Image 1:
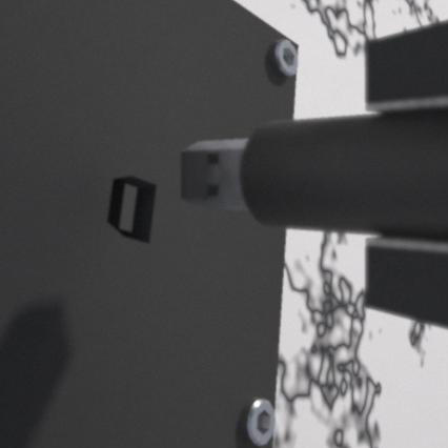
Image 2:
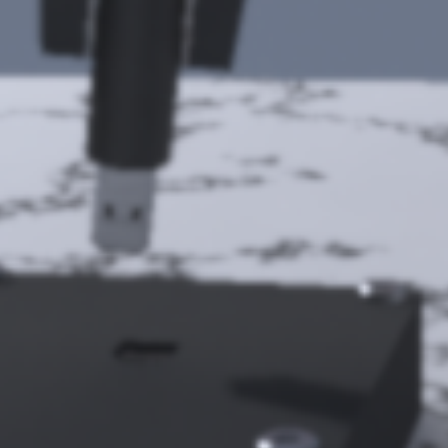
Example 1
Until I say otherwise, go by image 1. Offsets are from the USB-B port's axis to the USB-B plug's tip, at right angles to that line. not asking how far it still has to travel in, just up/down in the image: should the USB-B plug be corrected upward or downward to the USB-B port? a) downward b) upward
a

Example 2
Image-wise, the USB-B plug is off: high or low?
High

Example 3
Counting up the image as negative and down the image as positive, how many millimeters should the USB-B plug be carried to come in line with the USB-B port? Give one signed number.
+2.8 mm

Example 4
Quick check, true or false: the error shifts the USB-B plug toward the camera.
True

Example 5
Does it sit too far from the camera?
No.

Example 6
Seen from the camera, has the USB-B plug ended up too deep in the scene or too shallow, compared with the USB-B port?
Too shallow

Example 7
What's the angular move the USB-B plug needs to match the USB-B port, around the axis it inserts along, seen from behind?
15.8 degrees clockwise

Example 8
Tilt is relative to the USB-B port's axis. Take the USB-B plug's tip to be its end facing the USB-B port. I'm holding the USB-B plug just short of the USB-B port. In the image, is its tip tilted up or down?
Up

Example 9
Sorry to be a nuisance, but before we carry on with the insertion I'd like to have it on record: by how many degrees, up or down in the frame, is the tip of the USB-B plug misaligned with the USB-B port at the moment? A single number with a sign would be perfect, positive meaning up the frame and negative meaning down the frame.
+6.9°

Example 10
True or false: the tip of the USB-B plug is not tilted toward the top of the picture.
False

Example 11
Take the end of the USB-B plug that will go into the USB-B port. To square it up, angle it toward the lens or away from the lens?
Toward the lens
